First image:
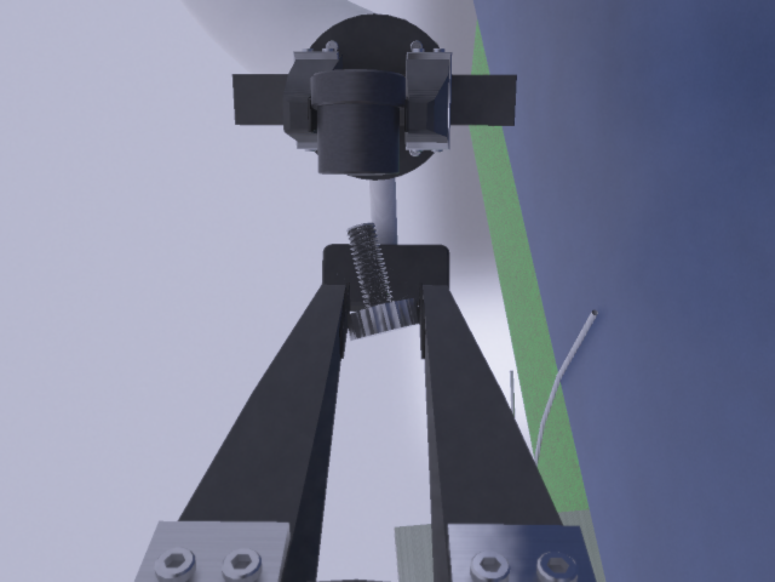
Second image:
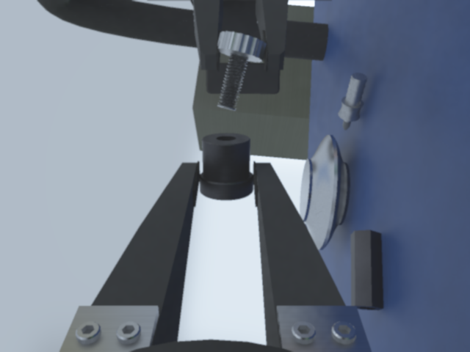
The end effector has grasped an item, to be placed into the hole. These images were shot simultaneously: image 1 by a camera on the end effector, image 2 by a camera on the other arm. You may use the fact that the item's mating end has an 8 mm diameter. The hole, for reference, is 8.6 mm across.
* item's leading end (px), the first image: [360, 226]
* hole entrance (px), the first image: [358, 174]
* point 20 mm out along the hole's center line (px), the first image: [358, 252]
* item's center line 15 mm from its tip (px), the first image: [374, 282]
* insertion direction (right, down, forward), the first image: [0.00, -0.99, -0.14]
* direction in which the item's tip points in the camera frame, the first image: [-0.24, -0.97, 0.08]
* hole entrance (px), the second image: [226, 138]
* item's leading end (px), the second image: [226, 108]
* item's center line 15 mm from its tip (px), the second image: [235, 72]
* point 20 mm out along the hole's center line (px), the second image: [225, 90]
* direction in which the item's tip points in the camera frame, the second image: [-0.25, 0.96, 0.11]
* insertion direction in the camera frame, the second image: [0.00, 0.95, 0.32]
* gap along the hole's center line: 13.4 mm
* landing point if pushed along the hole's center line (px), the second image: [226, 140]
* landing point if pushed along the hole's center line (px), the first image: [360, 174]
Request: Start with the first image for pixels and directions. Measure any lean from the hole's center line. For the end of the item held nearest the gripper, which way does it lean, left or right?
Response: right
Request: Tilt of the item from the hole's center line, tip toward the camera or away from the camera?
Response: away
